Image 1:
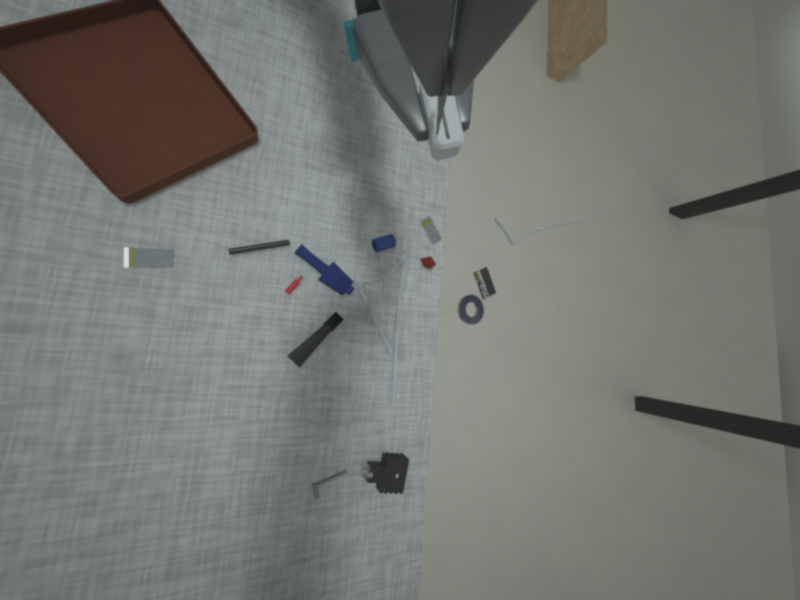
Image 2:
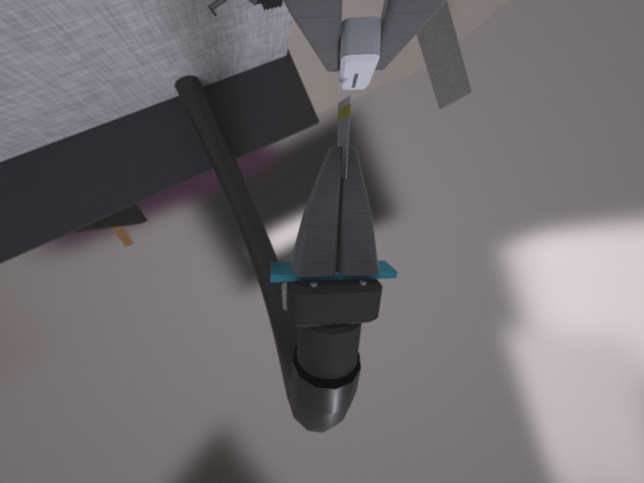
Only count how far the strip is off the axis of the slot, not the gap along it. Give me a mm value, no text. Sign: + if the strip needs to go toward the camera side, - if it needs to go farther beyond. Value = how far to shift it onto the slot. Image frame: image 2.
2

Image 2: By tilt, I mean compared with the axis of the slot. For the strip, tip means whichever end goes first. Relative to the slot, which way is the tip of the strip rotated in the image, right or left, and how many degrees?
Right, 2 degrees

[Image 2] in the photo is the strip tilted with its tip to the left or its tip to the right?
right

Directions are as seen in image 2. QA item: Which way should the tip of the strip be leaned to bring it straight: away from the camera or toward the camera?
The tip should be leaned 3° away from the camera.

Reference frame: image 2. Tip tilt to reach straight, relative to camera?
3° away from the camera.

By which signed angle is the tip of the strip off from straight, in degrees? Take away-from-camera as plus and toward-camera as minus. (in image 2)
-3°

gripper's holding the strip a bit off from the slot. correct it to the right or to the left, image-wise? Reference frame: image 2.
to the right

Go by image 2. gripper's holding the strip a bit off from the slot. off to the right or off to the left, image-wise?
to the left

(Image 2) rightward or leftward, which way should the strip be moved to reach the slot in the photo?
rightward
